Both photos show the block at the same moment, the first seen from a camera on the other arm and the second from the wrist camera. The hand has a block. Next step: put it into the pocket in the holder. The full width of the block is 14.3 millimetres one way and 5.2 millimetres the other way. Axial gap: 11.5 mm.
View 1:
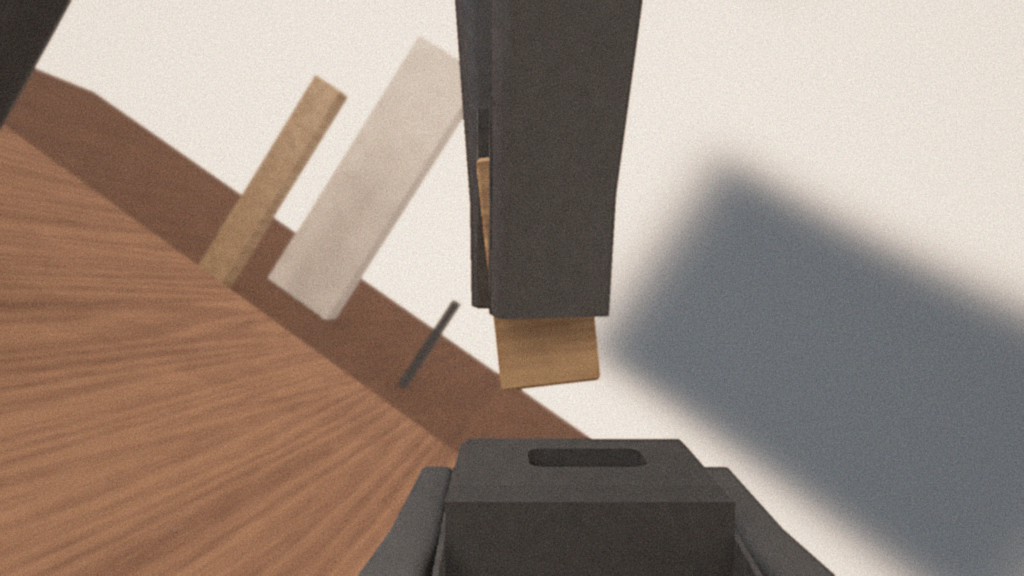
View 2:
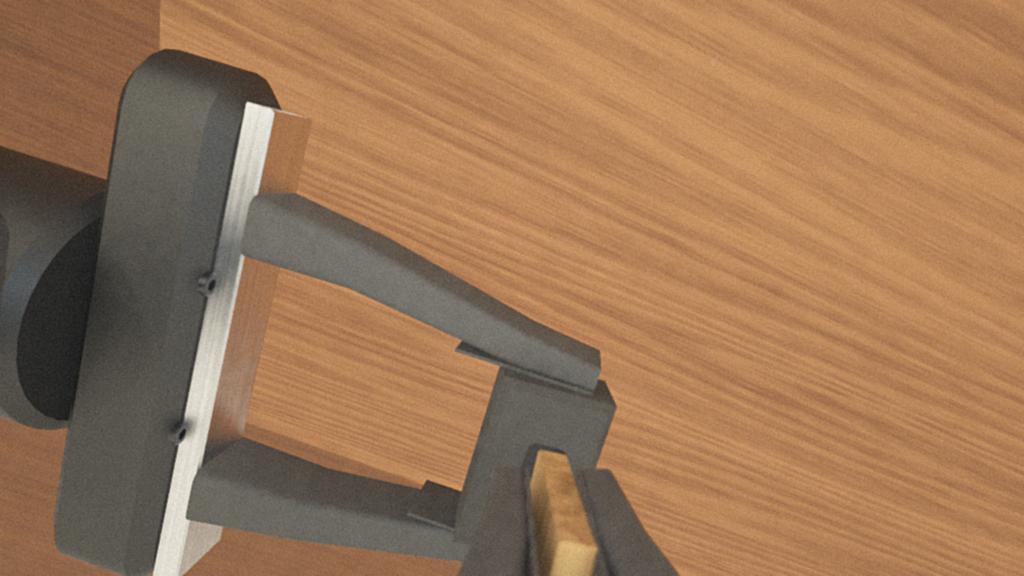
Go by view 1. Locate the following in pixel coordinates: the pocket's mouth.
(585, 457)
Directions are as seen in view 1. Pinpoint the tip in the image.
(549, 382)
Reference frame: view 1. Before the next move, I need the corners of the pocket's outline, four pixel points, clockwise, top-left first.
(527, 448), (638, 448), (649, 466), (528, 466)
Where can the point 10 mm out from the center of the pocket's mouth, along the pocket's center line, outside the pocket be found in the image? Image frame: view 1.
(586, 390)
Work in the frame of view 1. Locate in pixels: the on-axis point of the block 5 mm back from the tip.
(546, 348)
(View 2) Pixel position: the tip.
(543, 489)
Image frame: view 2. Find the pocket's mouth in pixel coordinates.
(536, 484)
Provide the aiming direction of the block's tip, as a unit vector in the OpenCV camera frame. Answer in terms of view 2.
[-0.04, -0.11, 0.99]
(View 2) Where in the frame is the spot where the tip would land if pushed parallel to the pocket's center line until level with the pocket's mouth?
(539, 458)
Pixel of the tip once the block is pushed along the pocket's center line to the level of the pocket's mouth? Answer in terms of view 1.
(549, 459)
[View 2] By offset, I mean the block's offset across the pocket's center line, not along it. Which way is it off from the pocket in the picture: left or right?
Right
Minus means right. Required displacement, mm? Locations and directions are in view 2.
1.2 mm
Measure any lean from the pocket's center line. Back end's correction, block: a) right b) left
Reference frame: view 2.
b
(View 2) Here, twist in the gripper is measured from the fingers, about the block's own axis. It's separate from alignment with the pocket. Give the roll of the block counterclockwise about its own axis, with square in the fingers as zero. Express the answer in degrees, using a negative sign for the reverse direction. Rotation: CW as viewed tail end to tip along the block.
-12.0
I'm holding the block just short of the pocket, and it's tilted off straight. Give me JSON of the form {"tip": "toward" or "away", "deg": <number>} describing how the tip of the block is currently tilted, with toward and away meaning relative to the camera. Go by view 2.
{"tip": "away", "deg": 5.9}
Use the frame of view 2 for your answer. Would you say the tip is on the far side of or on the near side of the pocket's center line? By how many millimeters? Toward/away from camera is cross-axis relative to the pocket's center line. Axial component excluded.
Near side, 5.5 mm
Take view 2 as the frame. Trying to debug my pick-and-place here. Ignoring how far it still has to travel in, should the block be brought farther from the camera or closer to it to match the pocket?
Farther
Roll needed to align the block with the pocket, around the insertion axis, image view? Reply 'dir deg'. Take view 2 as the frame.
cw 2.8
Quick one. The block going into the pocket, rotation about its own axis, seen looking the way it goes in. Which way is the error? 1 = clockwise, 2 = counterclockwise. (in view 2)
2
